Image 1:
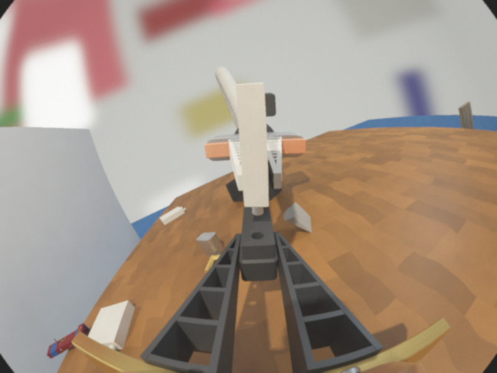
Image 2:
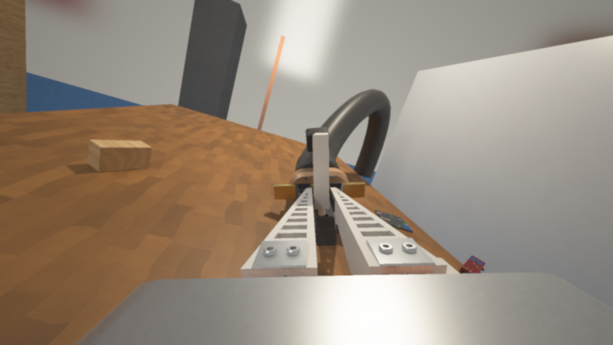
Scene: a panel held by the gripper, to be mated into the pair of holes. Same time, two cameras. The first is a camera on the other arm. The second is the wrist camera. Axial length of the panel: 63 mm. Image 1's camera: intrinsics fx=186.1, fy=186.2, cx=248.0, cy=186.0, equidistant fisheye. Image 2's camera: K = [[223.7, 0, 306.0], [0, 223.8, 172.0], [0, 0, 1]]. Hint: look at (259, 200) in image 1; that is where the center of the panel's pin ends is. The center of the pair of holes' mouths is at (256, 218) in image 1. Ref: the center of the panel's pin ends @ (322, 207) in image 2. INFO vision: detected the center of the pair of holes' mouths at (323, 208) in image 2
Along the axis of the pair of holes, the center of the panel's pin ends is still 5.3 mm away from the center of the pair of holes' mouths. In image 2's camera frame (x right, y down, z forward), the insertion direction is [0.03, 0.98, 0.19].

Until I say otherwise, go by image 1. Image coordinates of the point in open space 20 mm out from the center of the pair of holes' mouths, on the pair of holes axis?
(255, 184)

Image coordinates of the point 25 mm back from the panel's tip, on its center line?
(257, 159)

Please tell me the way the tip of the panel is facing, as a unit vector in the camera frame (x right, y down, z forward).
[0.06, 0.93, 0.35]

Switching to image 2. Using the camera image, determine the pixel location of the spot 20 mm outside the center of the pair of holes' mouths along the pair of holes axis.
(323, 187)

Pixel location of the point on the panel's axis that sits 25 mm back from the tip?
(321, 179)

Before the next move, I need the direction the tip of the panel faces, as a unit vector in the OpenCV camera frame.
[0.03, 0.98, 0.19]

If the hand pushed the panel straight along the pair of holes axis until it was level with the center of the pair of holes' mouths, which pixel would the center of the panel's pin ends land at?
(322, 213)

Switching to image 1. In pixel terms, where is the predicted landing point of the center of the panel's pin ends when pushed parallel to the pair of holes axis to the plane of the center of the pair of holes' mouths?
(259, 208)

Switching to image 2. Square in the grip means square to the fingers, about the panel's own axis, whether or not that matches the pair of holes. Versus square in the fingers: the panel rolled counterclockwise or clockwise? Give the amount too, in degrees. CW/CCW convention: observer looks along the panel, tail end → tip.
clockwise, 4 degrees

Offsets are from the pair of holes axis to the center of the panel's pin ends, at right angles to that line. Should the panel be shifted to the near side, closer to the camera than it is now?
No

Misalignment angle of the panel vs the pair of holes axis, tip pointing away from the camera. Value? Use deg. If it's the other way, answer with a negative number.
0
